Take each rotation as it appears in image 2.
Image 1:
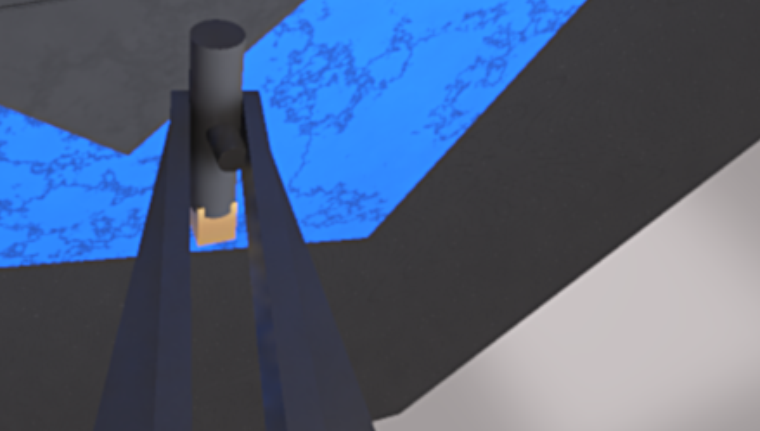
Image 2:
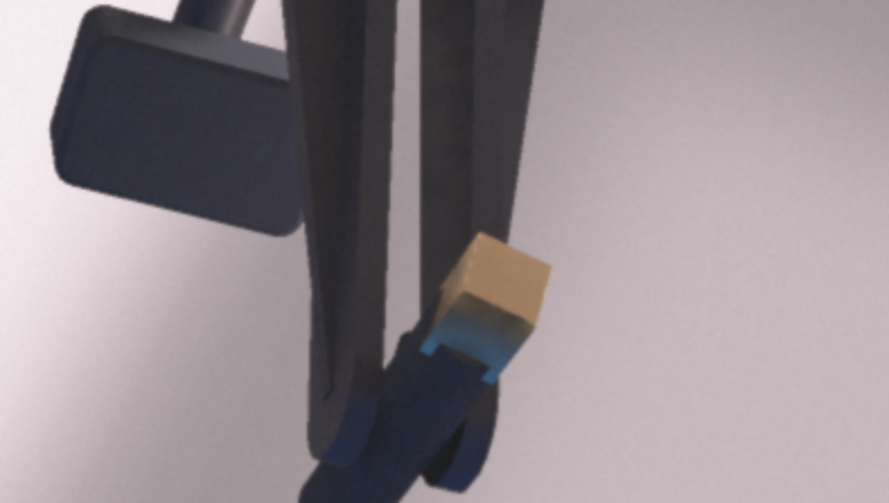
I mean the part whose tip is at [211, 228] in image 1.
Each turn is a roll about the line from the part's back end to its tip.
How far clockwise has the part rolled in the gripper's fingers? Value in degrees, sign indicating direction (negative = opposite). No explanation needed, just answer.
14
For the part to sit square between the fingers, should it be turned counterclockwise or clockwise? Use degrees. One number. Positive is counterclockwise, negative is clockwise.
14
